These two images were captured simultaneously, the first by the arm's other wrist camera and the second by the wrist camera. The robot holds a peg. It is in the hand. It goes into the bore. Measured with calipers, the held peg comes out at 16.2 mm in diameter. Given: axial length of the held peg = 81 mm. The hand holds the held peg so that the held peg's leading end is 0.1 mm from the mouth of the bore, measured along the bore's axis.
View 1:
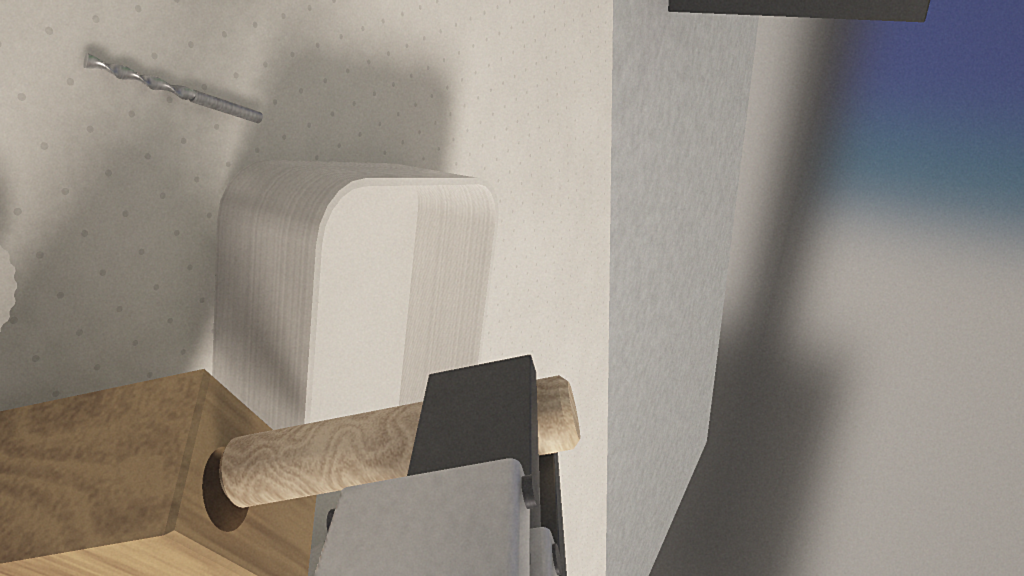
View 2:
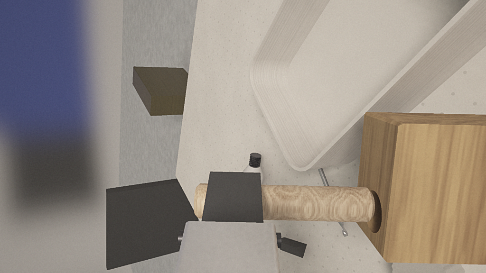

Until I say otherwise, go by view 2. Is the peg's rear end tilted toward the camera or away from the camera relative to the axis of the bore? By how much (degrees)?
0°

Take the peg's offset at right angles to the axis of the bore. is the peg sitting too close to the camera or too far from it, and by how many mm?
too far from the camera, 3.4 mm

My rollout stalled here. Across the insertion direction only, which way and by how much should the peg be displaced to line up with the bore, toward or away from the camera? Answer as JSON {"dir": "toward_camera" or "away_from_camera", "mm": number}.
{"dir": "toward_camera", "mm": 3.4}

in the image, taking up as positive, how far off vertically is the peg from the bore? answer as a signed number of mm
+3.0 mm

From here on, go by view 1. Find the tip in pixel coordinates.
[235, 472]

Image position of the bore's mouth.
[227, 488]

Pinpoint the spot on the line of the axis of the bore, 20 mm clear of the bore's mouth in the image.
[309, 473]

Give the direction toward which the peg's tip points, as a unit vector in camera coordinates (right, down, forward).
[-0.97, 0.21, 0.14]

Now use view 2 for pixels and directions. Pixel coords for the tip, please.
[369, 204]

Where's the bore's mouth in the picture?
[373, 211]

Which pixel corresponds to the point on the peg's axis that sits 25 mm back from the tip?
[315, 203]

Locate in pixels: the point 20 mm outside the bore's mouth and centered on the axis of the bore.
[328, 210]

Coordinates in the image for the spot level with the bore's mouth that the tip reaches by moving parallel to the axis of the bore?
[369, 204]

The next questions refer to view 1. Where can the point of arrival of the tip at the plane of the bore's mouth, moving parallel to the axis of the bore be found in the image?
[234, 472]
